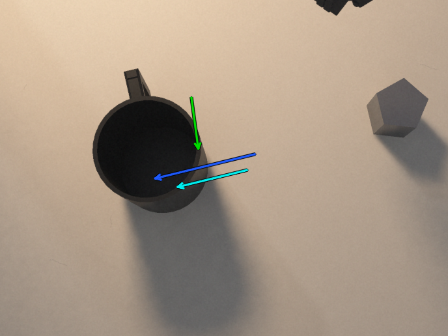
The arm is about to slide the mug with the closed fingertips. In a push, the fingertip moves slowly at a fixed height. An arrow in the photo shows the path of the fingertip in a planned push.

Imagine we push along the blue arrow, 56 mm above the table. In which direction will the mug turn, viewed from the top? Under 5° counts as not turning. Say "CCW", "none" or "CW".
CW
